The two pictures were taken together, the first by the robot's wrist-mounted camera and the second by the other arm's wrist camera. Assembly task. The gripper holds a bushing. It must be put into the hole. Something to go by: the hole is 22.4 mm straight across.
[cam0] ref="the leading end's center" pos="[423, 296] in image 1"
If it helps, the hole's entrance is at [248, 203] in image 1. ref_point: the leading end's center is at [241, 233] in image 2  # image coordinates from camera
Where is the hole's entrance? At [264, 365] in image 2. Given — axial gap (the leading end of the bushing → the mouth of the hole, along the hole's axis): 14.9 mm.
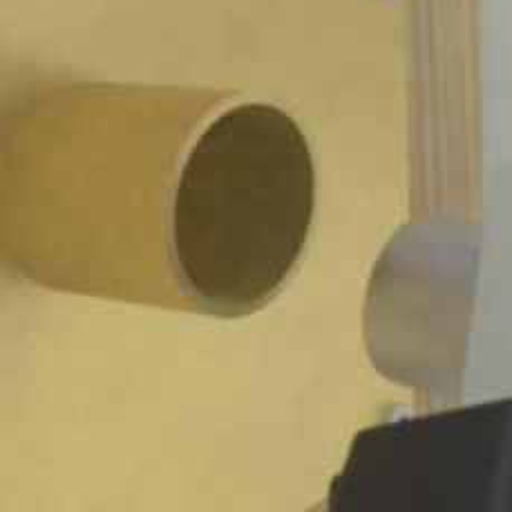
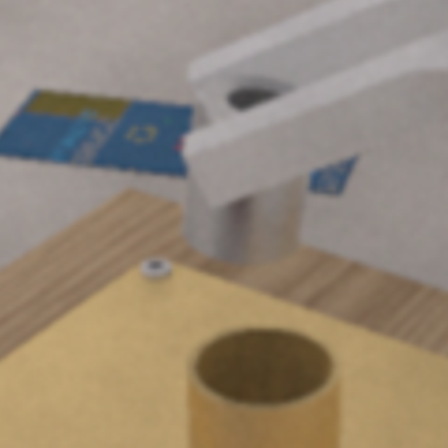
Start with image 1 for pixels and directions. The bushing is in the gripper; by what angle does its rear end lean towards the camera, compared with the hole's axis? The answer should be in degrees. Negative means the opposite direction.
5
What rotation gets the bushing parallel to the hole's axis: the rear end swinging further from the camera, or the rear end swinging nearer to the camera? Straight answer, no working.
Further
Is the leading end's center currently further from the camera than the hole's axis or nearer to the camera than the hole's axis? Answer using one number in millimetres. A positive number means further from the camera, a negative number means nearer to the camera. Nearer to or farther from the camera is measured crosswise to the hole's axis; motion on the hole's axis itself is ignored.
15.5
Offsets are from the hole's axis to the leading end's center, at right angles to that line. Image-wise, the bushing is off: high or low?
Low
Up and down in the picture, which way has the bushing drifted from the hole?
Down
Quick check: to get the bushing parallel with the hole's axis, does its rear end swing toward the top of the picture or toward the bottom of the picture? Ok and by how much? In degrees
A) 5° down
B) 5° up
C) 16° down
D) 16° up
B
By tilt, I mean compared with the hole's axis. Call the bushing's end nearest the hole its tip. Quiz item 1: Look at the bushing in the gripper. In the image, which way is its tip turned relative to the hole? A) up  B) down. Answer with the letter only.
A
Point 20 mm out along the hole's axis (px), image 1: [389, 218]
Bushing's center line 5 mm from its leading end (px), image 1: [455, 305]
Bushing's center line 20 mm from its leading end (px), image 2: [254, 125]
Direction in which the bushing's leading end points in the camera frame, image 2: [-0.13, 0.84, 0.52]
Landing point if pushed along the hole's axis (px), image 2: [242, 309]
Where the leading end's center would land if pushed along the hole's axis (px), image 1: [323, 282]
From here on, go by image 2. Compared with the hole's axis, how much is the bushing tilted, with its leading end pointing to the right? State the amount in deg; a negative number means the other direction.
-7
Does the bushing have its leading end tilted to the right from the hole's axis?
No
